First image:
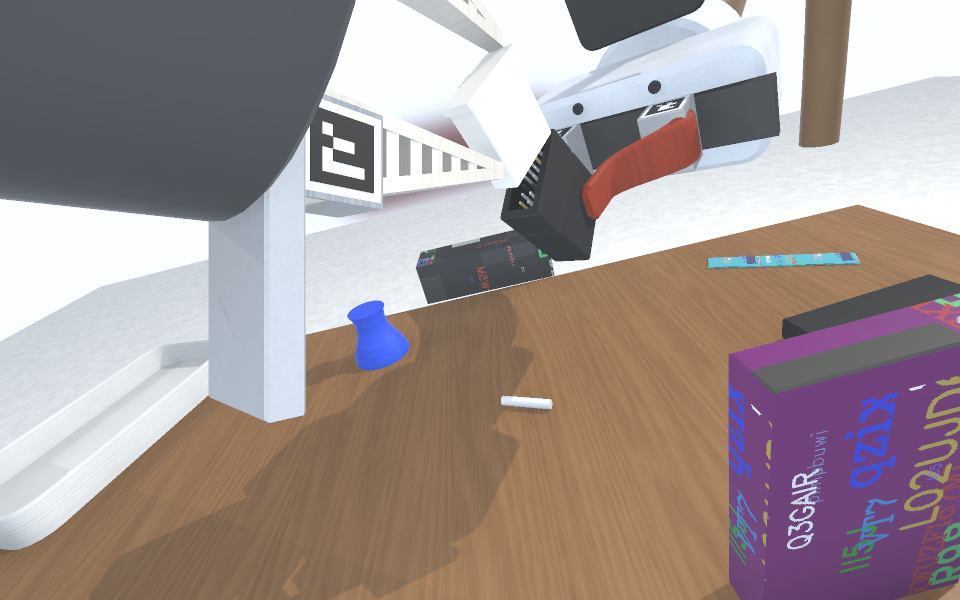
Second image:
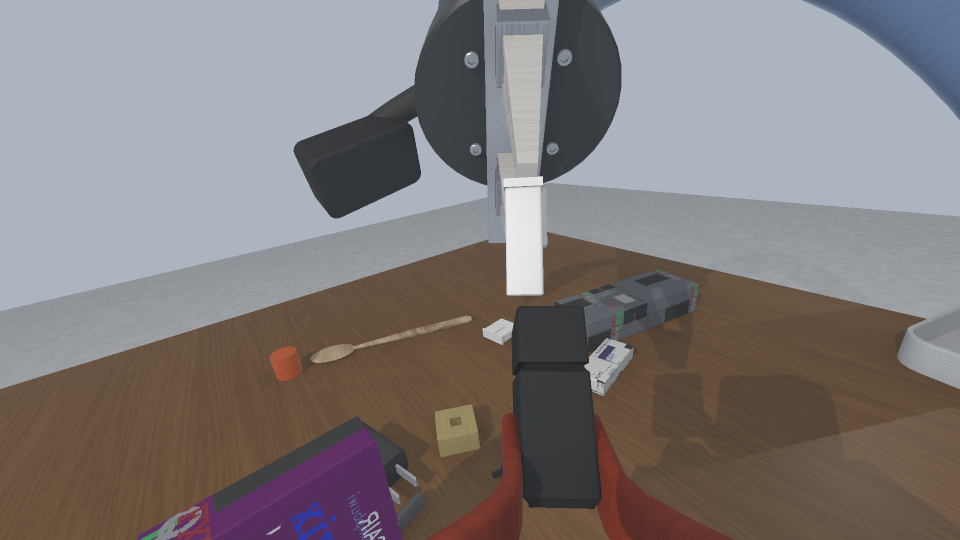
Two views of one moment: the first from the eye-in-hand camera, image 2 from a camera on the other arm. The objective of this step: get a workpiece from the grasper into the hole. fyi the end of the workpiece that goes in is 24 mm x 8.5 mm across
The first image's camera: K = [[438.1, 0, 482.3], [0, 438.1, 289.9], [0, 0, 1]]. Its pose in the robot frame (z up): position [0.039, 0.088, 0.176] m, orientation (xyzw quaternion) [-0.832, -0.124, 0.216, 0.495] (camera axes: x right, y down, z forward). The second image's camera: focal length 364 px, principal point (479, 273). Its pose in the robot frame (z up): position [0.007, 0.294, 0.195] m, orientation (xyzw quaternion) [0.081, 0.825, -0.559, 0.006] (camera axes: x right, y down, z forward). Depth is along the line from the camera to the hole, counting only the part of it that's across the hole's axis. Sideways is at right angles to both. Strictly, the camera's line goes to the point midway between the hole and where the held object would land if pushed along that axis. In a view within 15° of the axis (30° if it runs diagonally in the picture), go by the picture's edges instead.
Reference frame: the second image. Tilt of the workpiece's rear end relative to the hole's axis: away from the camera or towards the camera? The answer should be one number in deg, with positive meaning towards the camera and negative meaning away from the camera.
+19
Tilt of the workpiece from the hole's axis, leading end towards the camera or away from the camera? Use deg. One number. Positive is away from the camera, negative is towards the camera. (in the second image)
+19
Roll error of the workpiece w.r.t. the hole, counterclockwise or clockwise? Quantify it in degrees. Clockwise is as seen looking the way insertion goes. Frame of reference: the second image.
clockwise, 5°
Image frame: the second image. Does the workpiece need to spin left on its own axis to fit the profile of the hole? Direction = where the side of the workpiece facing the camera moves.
no
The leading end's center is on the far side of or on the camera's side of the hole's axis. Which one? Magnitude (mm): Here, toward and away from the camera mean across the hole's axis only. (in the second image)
far side, 0.3 mm
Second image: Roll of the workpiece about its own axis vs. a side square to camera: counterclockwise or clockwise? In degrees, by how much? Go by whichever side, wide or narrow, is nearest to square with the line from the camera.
0°
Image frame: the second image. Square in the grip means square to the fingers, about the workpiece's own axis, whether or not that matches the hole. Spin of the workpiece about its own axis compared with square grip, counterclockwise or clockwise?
clockwise
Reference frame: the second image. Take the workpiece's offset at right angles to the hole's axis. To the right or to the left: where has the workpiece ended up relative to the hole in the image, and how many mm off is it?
To the left, 4.0 mm
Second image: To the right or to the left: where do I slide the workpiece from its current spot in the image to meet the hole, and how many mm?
To the right, 4.0 mm
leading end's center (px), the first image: (524, 160)
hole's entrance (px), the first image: (526, 173)
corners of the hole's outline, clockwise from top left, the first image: (521, 142), (546, 136), (532, 207), (507, 211)
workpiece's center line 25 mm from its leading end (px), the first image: (481, 83)
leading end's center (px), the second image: (525, 294)
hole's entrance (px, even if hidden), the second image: (542, 321)
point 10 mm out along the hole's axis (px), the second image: (540, 284)
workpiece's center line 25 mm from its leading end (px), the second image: (523, 199)
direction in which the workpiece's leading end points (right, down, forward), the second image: [0.01, 1.00, -0.04]
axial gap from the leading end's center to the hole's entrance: 7.4 mm
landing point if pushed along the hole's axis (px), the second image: (526, 322)
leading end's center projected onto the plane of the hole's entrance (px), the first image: (537, 173)
